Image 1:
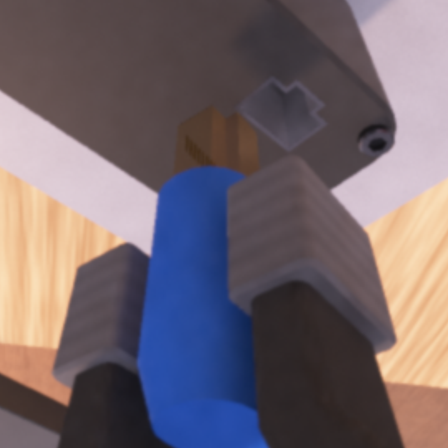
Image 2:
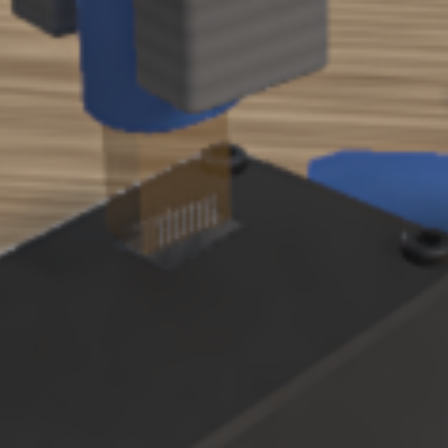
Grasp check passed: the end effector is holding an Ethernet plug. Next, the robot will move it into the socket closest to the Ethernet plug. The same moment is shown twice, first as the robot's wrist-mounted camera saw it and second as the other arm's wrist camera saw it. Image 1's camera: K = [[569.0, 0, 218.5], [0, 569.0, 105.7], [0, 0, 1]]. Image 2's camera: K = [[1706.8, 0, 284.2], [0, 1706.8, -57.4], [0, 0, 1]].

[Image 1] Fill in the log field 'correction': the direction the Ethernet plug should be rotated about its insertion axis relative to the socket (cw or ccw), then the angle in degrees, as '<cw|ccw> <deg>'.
ccw 8.8

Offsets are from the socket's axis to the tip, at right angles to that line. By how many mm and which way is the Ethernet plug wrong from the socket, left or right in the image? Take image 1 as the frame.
10.3 mm left

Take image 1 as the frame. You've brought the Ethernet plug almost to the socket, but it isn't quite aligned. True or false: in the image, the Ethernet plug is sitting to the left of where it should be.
True

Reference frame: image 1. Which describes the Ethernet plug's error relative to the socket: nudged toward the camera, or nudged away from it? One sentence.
It's nudged toward the camera.

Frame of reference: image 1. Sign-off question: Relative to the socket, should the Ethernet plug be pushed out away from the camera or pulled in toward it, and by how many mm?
Out away from the camera, 2.0 mm
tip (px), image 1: (218, 138)
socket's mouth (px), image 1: (281, 115)
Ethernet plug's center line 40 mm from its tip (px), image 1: (217, 397)
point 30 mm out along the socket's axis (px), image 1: (302, 262)
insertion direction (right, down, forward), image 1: [0.00, -0.60, 0.80]
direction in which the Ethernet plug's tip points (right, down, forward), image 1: [0.00, -0.60, 0.80]
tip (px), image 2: (169, 226)
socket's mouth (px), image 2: (183, 234)
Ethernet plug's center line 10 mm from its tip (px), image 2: (166, 143)
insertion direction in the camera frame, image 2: [0.01, 0.94, 0.35]
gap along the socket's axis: 7.2 mm
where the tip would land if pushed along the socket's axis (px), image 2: (172, 283)
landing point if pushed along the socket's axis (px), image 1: (218, 110)
